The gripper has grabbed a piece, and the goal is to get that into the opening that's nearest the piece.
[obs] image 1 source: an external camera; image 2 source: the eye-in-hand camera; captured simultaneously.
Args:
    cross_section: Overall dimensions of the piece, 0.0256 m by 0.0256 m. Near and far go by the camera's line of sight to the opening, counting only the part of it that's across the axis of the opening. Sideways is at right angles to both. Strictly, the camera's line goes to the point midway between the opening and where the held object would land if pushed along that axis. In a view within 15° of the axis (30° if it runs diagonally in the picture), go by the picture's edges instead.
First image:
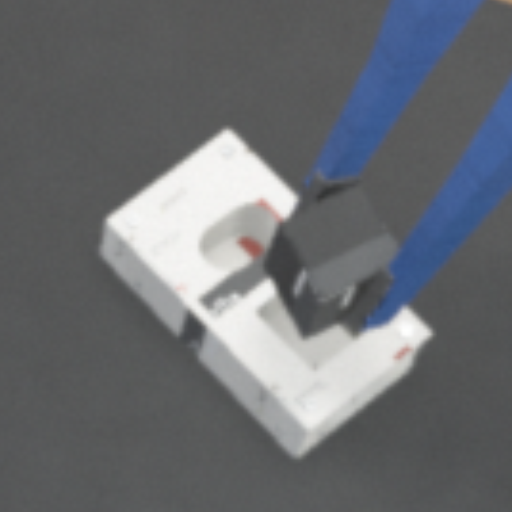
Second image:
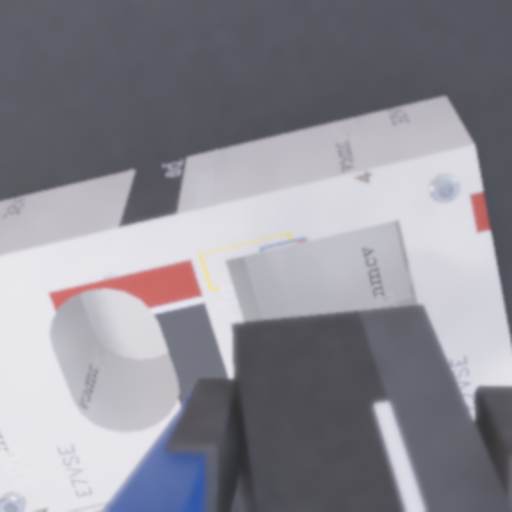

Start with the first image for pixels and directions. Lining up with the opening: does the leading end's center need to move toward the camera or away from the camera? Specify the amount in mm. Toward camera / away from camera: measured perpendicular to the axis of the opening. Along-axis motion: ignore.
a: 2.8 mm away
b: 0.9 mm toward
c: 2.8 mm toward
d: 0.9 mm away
b
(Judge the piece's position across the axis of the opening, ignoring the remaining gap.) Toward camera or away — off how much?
0.9 mm away from the camera.
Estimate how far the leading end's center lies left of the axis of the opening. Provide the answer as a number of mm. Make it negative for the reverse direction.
2.0
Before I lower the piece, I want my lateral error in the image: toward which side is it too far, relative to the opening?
The left.
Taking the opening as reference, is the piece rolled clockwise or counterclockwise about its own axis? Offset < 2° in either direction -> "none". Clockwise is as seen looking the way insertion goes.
Clockwise
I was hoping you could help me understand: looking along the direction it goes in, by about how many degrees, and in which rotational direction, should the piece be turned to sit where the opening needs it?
13° counterclockwise
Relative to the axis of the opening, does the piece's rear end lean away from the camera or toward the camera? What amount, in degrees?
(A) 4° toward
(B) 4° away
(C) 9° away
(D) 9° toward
D
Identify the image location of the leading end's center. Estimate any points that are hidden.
[321, 285]
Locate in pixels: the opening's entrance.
[316, 315]
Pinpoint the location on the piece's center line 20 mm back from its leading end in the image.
[332, 259]
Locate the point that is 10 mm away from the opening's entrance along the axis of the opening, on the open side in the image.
[323, 299]
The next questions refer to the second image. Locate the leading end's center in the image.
[325, 381]
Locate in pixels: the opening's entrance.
[331, 314]
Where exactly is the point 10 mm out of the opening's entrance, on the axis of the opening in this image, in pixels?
[336, 354]
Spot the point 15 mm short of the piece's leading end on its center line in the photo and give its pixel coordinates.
[347, 471]
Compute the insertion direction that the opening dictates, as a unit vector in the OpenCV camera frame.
[-0.04, -0.34, 0.94]
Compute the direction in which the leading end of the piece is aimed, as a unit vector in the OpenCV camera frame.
[-0.16, -0.44, 0.89]
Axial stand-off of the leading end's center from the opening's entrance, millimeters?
15.0 mm
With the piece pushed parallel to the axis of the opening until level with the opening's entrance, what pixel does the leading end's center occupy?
[317, 317]
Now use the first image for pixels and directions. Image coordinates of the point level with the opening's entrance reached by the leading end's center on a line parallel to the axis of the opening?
[310, 311]
